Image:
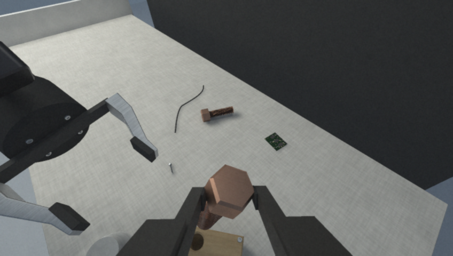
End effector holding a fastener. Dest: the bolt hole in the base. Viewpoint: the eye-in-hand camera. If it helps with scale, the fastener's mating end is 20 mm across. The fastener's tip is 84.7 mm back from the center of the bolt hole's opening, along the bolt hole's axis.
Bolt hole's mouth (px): [196, 241]
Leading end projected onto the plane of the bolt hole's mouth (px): [211, 236]
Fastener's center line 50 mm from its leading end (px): [218, 203]
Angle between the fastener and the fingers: 46.1°
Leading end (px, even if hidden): [204, 219]
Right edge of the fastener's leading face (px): [213, 220]
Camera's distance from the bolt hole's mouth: 30.0 cm
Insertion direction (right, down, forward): [0.01, 0.65, 0.76]
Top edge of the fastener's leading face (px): [205, 210]
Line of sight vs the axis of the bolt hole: 12.4°

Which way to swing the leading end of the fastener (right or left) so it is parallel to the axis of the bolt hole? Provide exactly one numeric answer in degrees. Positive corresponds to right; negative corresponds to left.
19.7

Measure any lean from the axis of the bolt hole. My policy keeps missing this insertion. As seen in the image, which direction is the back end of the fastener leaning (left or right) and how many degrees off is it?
Right, 19.7 degrees
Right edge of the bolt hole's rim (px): [203, 241]

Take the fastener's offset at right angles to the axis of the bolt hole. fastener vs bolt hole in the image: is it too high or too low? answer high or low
high
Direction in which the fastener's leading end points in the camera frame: [-0.32, 0.64, 0.70]
